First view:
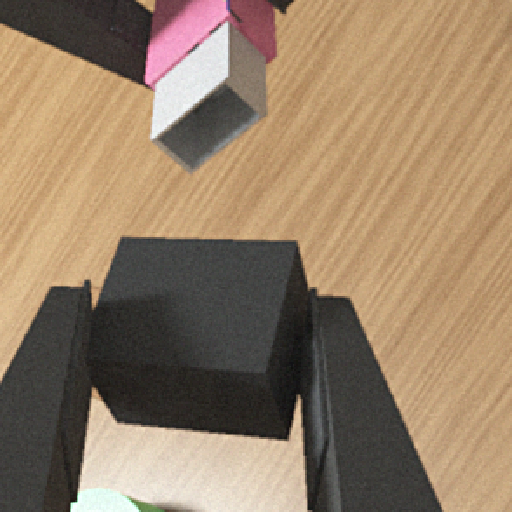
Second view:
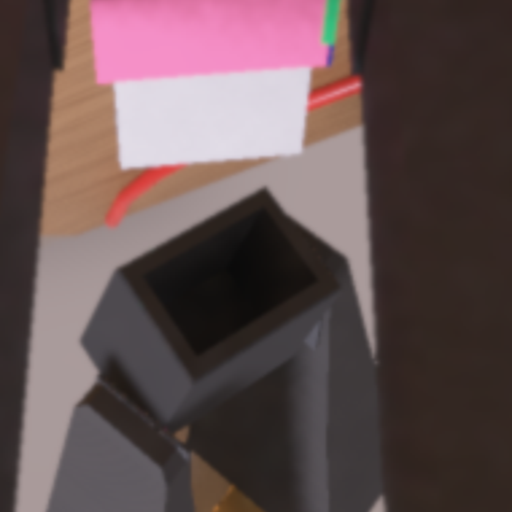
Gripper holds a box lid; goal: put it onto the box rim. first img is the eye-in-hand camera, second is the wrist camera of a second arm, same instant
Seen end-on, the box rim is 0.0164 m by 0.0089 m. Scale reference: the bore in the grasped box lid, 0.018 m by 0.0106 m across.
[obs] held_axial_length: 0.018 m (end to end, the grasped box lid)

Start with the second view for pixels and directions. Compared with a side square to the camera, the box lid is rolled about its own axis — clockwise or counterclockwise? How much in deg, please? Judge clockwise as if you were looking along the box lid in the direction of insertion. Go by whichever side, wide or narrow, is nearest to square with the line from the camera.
Counterclockwise, 23 degrees
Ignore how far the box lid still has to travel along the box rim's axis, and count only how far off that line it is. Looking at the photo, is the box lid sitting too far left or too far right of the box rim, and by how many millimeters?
Too far right, 3.1 mm
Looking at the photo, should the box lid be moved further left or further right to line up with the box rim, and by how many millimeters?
Further left, 3.1 mm
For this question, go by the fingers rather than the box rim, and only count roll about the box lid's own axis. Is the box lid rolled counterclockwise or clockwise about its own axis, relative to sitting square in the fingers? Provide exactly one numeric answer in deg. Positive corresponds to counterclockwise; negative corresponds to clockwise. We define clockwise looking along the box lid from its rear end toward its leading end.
16
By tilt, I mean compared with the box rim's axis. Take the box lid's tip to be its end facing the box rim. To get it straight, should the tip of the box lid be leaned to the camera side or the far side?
Lean it 4° to the camera side.
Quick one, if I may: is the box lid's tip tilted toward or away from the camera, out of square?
Away
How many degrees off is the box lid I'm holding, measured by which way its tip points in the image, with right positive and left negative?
16°
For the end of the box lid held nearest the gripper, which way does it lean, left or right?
left
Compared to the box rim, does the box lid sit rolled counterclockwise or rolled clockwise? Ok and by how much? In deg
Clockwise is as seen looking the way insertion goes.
Clockwise, 31 degrees
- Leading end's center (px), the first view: [220, 275]
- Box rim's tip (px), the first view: [208, 127]
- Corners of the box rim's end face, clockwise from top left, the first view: [150, 140], [227, 76], [268, 114], [190, 174]
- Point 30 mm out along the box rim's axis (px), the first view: [203, 260]
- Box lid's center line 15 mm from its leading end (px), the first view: [191, 376]
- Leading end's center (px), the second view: [232, 278]
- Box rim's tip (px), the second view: [206, 117]
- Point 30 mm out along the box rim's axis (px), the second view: [204, 260]
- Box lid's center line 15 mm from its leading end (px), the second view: [195, 336]
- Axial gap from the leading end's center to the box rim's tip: 35.1 mm
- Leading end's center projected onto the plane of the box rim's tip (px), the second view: [240, 115]
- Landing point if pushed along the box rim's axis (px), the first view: [223, 115]
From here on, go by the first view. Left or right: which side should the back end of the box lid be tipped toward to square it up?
Right
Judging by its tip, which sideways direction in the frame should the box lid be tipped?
Left
